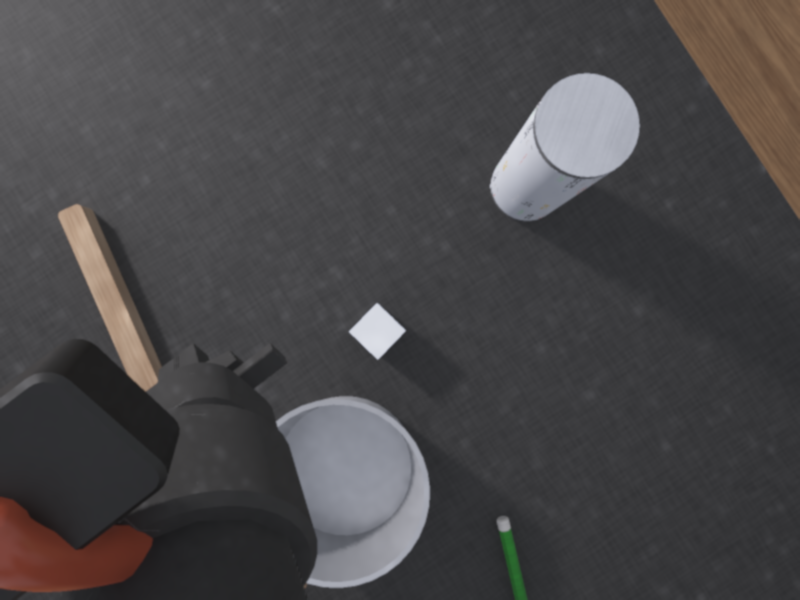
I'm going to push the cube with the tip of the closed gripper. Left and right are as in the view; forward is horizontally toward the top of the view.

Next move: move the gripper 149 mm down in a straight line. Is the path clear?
No
